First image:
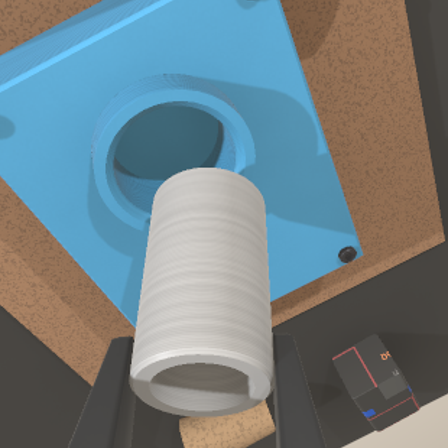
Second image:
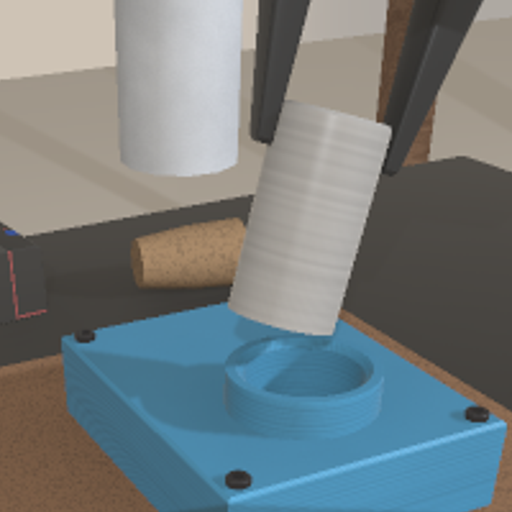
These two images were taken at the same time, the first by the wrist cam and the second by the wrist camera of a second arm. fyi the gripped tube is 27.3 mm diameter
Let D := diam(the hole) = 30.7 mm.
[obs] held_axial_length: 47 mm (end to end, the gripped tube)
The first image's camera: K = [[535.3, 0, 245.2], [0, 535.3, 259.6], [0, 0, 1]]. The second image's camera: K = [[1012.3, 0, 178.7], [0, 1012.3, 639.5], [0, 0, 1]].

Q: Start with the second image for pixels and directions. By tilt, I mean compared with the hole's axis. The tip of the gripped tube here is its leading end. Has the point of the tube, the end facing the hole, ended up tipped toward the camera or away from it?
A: Toward the camera

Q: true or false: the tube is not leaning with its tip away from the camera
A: true

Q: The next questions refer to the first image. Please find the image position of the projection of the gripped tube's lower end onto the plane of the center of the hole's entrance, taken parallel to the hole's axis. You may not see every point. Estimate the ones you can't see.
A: x=201, y=190

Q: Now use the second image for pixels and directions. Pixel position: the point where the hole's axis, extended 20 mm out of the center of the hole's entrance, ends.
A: x=309, y=287

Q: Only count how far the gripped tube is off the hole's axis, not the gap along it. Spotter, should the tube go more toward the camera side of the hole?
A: Yes

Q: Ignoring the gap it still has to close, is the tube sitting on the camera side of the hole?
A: No

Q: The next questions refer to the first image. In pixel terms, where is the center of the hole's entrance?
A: x=177, y=168

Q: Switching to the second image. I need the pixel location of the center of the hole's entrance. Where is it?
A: x=304, y=366

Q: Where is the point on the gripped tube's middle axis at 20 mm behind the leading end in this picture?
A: x=302, y=236

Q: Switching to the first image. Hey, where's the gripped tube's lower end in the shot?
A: x=209, y=210

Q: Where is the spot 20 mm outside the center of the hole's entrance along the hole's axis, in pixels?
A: x=194, y=213

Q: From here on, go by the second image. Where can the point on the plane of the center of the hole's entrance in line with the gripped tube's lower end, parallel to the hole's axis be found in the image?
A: x=278, y=355

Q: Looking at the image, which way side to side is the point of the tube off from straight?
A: Left

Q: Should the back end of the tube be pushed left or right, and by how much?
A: Left, 12°

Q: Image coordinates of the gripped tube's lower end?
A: x=280, y=319

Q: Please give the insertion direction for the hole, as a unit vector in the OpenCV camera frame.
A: [0.01, 0.77, 0.64]

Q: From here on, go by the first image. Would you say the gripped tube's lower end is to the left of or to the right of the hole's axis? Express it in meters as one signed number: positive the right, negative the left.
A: +0.004

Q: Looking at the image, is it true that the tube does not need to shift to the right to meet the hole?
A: Yes
